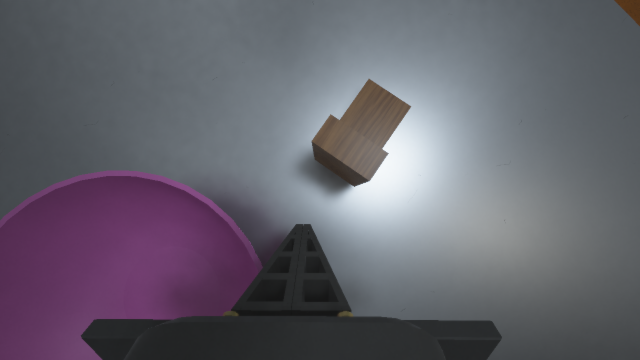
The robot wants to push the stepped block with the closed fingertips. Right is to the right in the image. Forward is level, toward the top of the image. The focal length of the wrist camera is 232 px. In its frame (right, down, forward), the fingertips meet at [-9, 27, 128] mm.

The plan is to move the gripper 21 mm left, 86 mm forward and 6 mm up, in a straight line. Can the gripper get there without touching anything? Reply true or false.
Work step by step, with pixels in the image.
Path of the gripper's tip: [303, 229] to [266, 74]
Height above the table: 49 mm to 55 mm
Nothing is in the way.
Answer: true
